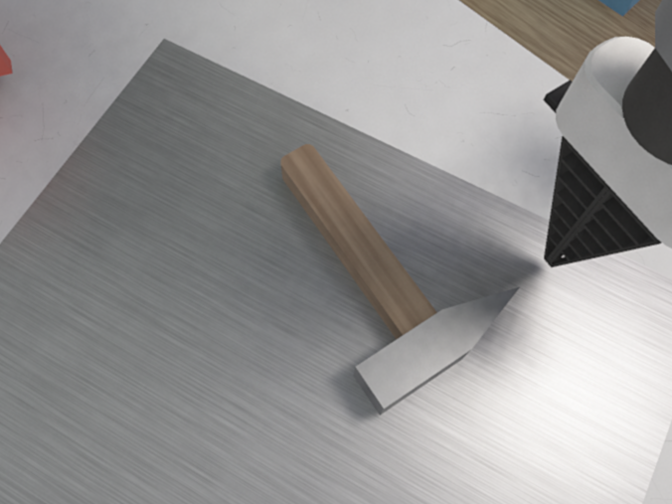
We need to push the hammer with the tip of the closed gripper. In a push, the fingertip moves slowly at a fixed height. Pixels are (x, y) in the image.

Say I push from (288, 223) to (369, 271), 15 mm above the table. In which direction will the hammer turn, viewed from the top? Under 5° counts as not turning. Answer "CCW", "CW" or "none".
CW
